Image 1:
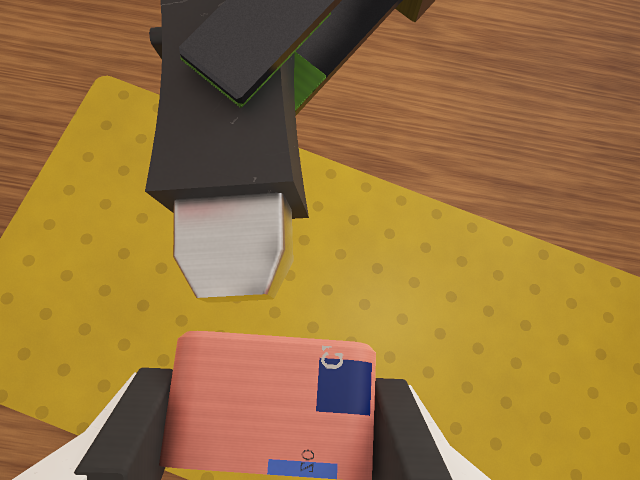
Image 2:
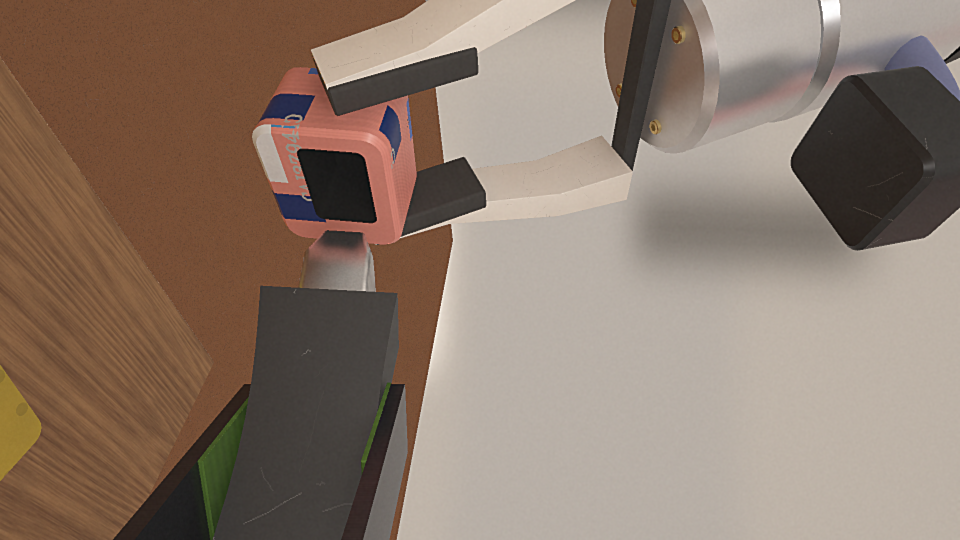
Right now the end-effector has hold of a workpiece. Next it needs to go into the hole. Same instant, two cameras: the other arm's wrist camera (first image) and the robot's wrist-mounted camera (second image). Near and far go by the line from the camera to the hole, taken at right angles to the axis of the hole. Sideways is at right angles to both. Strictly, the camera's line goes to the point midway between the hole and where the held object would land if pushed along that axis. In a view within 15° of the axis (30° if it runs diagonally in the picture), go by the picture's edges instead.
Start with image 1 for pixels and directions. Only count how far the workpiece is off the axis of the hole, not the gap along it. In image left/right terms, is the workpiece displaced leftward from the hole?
Yes
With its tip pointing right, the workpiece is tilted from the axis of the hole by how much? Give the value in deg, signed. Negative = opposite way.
7
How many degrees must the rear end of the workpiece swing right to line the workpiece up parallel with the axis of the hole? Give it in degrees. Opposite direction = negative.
7
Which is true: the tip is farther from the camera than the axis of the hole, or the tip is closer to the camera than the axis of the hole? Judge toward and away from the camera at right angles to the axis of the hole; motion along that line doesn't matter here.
closer
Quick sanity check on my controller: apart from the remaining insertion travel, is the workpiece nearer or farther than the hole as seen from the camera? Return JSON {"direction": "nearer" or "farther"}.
{"direction": "nearer"}
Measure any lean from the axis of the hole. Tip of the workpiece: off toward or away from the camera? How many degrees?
Away, 6°
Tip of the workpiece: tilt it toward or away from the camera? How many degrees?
Toward, 6°
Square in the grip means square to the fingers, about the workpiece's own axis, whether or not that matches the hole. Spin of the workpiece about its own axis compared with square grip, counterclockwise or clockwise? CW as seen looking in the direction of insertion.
clockwise
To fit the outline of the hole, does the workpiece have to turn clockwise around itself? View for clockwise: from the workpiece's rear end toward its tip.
no
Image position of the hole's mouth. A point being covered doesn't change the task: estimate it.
(290, 346)
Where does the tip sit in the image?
(236, 298)
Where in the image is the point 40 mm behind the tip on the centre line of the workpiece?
(234, 137)
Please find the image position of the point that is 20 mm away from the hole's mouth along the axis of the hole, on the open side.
(297, 263)
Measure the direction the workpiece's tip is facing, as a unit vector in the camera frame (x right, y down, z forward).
[0.04, 0.97, -0.22]
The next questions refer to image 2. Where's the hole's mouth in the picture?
(339, 188)
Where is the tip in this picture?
(347, 247)
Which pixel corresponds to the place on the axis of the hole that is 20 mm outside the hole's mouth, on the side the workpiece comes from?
(318, 243)
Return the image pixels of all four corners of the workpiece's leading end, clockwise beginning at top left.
(323, 229), (365, 232), (368, 264), (330, 262)
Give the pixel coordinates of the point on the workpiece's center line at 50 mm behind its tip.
(321, 425)
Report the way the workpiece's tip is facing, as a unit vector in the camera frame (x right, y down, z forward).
[0.00, -0.85, 0.52]
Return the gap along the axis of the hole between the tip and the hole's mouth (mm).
9.8 mm
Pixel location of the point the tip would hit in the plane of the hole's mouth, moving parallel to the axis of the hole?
(355, 222)
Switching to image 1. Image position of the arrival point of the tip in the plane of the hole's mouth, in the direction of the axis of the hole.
(231, 340)
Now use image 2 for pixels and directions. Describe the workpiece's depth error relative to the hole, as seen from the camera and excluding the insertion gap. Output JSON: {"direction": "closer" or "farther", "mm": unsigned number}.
{"direction": "farther", "mm": 11.4}
